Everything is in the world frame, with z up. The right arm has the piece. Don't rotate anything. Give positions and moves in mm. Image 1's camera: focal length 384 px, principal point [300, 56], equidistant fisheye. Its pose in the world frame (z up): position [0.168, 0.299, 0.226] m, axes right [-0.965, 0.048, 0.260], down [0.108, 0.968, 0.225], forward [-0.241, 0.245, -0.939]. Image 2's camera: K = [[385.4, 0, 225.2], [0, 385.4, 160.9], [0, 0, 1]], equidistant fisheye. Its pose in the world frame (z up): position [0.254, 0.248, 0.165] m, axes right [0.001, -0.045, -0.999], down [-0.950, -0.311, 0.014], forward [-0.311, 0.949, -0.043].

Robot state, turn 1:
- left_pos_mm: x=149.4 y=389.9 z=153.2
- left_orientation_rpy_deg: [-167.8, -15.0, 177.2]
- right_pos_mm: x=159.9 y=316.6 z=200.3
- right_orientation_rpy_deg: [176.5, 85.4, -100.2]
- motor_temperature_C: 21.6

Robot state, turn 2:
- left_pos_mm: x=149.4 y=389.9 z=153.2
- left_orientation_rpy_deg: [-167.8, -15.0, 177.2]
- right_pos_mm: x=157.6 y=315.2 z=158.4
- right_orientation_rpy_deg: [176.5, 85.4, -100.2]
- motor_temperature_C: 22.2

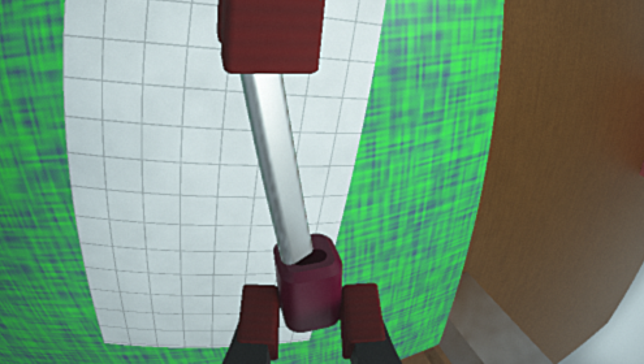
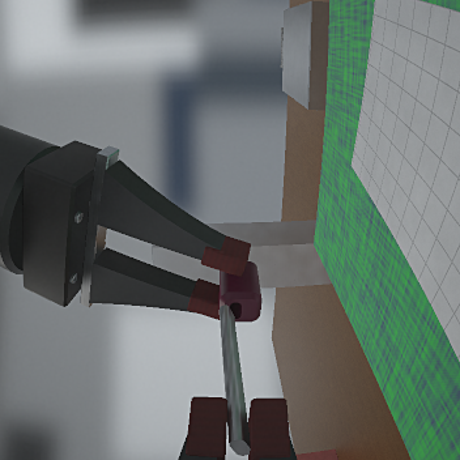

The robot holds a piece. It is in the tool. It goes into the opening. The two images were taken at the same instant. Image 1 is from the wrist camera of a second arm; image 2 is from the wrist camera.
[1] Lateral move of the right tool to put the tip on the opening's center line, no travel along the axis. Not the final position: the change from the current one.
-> x=-3.9 y=-0.1 z=-3.6
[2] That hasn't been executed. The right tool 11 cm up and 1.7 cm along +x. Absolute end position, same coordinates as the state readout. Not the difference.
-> x=174.6 y=315.2 z=268.4
